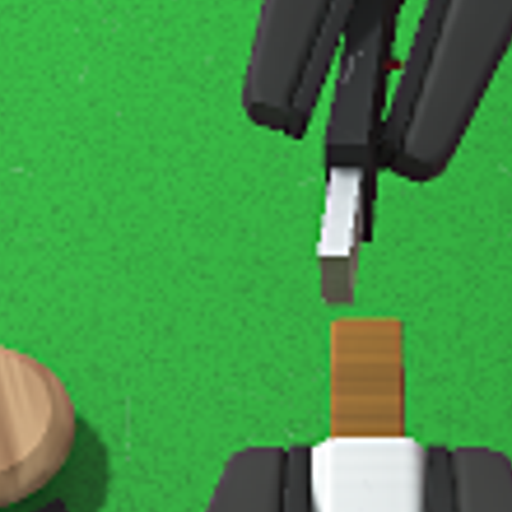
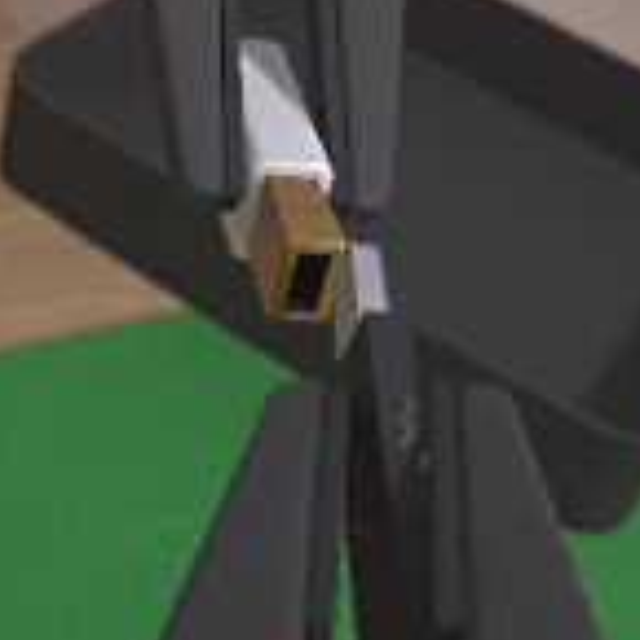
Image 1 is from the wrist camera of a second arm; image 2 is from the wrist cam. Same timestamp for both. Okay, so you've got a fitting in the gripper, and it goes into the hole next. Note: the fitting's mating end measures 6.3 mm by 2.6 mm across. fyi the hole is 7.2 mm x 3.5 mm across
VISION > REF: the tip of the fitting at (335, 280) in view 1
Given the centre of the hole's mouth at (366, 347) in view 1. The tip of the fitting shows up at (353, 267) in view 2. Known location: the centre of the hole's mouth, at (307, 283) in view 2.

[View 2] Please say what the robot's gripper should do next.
Swing the fitting's rear end 10° right and 7° closer to the camera, pivoting on its tip. Turn it 3° counterclockwise, as seen from its rear end. Move the fitting 4.7 mm left and 2.9 mm farther from the camera. Then guide it straight in.

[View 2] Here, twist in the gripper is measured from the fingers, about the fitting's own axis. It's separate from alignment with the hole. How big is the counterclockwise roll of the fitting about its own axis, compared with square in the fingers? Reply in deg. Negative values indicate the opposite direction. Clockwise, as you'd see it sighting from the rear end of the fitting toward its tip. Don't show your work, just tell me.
-18

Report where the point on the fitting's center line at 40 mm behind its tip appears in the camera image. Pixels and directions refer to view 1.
(373, 13)

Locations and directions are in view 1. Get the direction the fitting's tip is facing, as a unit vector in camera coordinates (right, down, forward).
[-0.10, 0.50, -0.86]

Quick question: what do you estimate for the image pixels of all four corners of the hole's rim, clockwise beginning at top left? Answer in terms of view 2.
(298, 252), (332, 254), (316, 313), (282, 311)

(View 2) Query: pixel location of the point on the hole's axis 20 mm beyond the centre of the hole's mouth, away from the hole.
(355, 414)

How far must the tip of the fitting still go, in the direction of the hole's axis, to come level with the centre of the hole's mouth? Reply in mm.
3.8 mm

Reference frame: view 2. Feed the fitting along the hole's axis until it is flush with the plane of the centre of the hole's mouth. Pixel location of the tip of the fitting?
(344, 245)

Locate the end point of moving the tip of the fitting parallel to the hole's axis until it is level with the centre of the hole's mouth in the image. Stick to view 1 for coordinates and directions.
(335, 317)
